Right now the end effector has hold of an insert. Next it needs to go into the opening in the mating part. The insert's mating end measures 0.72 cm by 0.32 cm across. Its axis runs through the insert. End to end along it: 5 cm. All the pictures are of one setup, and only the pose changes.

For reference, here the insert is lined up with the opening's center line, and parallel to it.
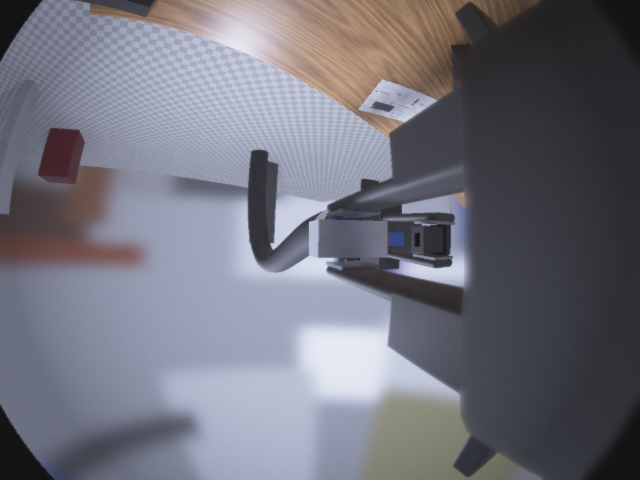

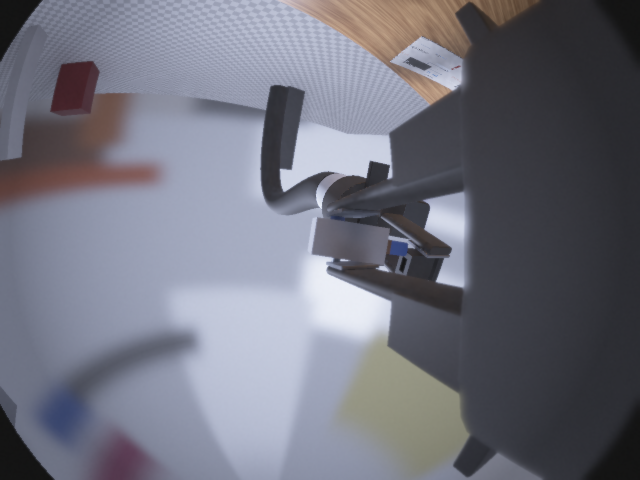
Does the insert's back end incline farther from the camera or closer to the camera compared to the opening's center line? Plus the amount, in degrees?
farther, 5°
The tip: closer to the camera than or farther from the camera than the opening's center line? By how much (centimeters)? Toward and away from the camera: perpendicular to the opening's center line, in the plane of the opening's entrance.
closer, 0.31 cm
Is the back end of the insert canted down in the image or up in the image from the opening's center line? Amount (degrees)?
up, 5°
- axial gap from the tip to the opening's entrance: 0.05 cm

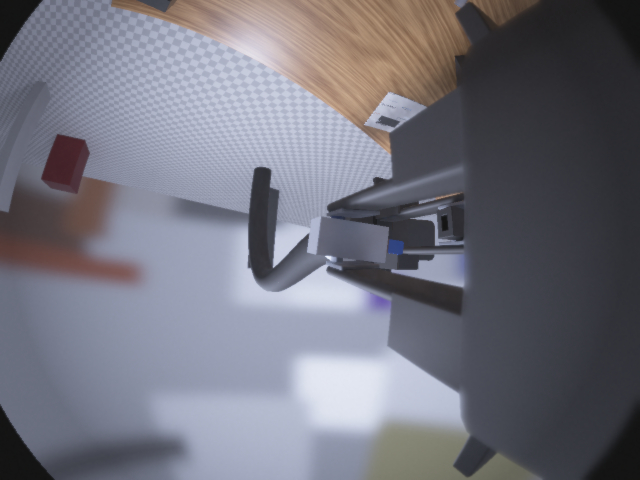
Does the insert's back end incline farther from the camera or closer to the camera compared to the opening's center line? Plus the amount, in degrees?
0°
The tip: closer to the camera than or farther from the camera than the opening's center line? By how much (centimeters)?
farther, 1.79 cm
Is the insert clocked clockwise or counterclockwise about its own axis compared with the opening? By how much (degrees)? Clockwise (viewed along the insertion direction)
clockwise, 7°
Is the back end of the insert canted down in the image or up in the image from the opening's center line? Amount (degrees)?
up, 4°
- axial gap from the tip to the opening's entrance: 1.35 cm

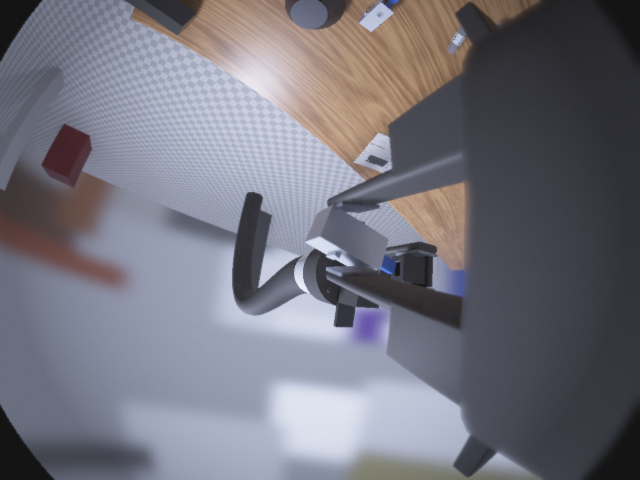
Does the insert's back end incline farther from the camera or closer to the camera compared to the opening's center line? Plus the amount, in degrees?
closer, 3°
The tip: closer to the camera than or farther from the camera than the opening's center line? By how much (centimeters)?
0.00 cm
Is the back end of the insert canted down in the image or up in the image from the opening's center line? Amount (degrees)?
up, 16°
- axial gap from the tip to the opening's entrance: 0.28 cm
